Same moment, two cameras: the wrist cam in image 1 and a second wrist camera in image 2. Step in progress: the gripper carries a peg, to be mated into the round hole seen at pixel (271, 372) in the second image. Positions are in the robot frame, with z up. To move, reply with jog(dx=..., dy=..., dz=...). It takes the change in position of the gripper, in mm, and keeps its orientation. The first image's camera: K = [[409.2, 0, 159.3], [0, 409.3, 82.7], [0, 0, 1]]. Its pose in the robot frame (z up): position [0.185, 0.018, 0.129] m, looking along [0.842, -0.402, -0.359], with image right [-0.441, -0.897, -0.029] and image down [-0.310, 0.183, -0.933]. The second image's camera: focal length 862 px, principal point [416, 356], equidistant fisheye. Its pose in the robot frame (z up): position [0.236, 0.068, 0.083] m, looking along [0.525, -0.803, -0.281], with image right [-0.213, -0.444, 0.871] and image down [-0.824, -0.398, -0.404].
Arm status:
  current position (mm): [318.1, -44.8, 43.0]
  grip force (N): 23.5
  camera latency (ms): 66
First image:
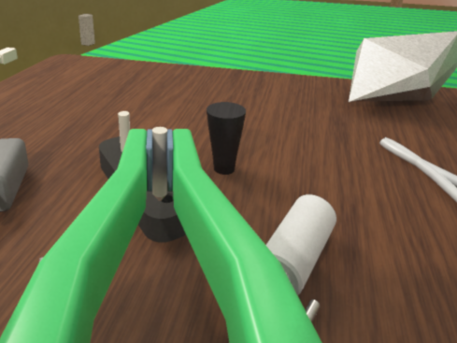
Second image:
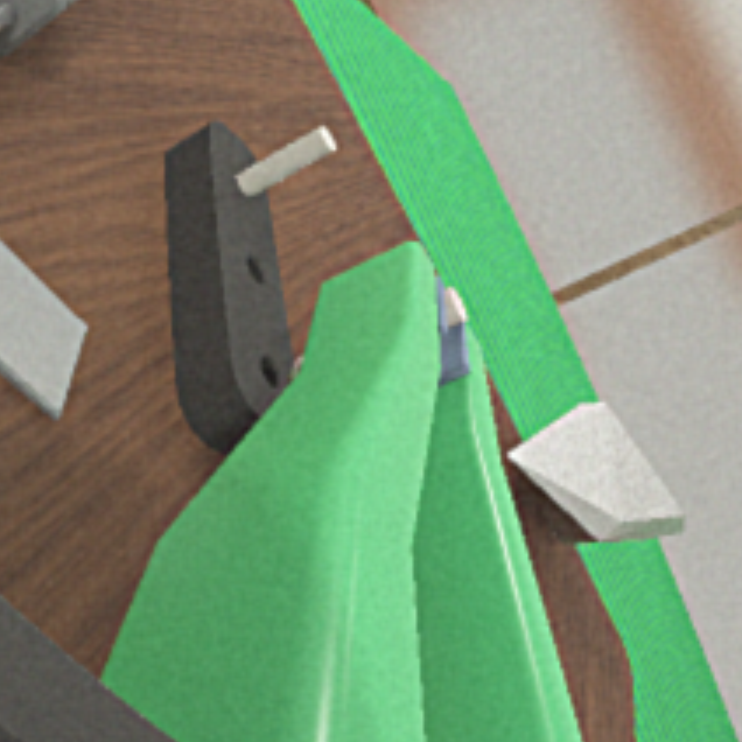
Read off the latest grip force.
23.5 N
